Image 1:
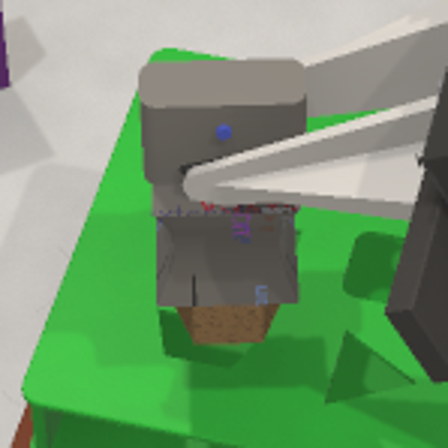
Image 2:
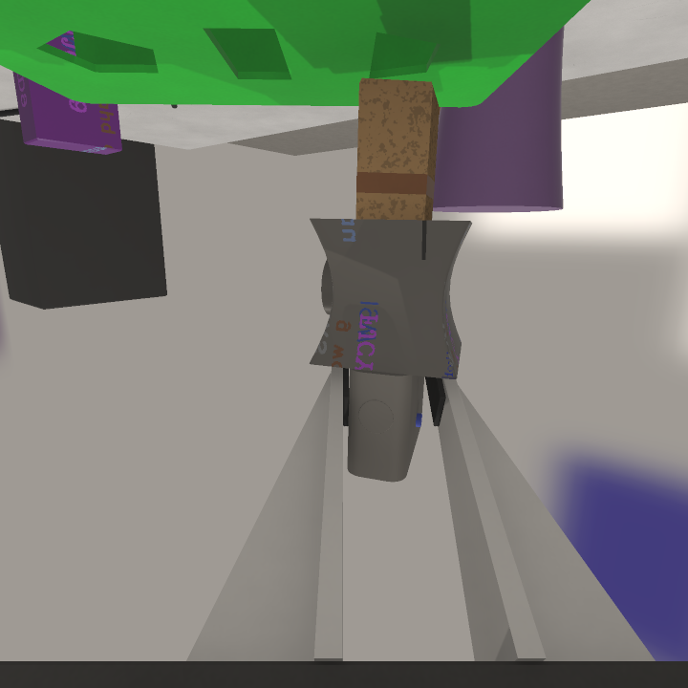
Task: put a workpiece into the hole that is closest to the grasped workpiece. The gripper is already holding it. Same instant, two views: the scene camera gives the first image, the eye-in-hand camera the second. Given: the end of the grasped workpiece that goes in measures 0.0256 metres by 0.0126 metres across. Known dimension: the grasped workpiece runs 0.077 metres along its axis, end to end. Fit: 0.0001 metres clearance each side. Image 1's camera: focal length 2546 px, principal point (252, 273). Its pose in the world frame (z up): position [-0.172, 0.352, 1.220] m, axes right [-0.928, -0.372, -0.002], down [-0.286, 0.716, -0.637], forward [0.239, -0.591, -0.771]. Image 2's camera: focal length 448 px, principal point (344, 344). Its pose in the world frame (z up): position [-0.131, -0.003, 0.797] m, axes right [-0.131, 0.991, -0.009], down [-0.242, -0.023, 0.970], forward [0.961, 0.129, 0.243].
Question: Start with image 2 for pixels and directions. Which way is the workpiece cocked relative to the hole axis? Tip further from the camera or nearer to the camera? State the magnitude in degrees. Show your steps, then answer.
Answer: If it were straight, the workpiece would be seen about 75° from end-on
It's seen about 75° from end-on
Its back end leans 75 - 75 = 0°
Answer: 0 degrees

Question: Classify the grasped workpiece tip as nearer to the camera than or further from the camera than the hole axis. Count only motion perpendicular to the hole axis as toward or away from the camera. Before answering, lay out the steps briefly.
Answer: Image 2: tip at (405, 95), hole at (402, 59)
Image 1: tip at (228, 323), hole at (204, 340)
Let g be the gap along the axis, d the offset away from image 2's camera, and s the offset to the right in image 2
s ≈ 0.8 mm
In image 2 it looks 6.1 mm out along the axis: 0.95 g + 0.32 d = 6.1
In image 1 it looks 5.4 mm across the axis (right is positive): -0.99 d - 0.17 s = 5.4
Solving: g = 8.3 mm, d = -5.6 mm
Answer: nearer

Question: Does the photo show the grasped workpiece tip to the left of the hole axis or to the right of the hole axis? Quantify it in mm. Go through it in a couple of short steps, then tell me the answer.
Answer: Tip at (405, 95), hole at (402, 59)
Gap along the axis ≈ 8.3 mm
Pushed straight in, it lands at (406, 48)
Its miss has a component of 3.9 px to the right
Scale that way ≈ 4.96 px/mm
Offset = 3.9 / 4.96 = 0.8 mm
Answer: right, 0.8 mm

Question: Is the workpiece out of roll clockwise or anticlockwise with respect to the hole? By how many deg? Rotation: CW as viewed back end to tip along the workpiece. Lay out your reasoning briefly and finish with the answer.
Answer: Across its tip, its midline runs from (376, 96) to (435, 93)
Matched to the hole, that would run from (375, 94) to (434, 95)
So it's rolled about 16° anticlockwise
Answer: anticlockwise, 16 degrees
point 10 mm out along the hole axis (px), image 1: (203, 313)
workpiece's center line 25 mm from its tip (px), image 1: (226, 250)
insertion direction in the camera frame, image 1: [0.00, 0.64, 0.77]
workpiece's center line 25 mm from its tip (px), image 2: (398, 223)
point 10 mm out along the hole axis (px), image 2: (400, 111)
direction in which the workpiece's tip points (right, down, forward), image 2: [0.02, -0.97, -0.25]
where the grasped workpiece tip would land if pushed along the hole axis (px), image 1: (228, 345)

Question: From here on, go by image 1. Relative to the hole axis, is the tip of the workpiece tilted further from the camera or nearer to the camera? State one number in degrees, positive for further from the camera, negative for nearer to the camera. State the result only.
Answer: -1

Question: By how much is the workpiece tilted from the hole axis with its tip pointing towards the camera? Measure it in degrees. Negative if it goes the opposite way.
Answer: 1
